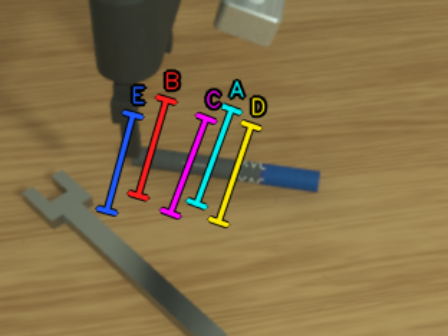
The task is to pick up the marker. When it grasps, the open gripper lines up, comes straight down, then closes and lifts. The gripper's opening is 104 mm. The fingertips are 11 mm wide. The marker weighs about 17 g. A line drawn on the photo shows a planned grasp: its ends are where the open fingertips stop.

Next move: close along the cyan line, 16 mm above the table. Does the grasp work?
No
